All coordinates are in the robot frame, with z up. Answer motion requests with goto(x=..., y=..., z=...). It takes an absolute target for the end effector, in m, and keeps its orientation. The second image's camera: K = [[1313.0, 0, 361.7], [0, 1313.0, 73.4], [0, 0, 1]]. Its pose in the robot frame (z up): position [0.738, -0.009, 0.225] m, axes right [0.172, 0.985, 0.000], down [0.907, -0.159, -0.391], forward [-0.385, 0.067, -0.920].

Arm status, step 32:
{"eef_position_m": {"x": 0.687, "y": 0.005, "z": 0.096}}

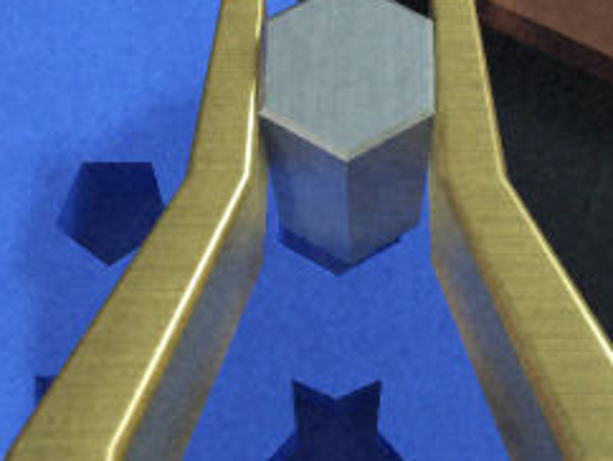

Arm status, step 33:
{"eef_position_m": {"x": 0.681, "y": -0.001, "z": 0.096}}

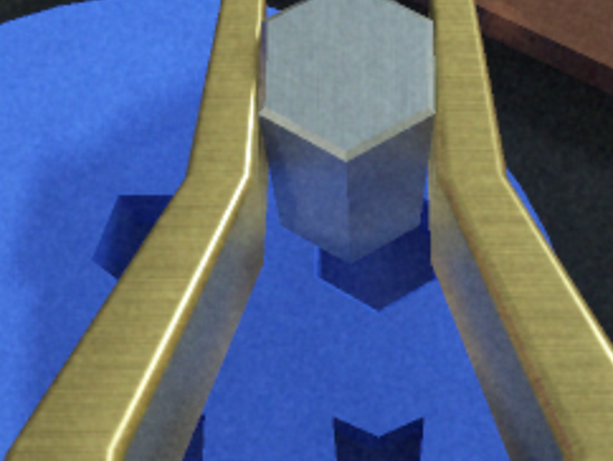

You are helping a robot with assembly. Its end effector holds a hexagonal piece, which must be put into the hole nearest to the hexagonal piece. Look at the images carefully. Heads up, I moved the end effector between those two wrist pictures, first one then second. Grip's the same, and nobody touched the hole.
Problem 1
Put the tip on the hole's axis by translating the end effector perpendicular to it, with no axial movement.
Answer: goto(x=0.677, y=0.004, z=0.096)
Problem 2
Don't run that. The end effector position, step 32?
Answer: {"x": 0.687, "y": 0.005, "z": 0.096}
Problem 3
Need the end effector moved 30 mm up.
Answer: goto(x=0.681, y=-0.001, z=0.126)
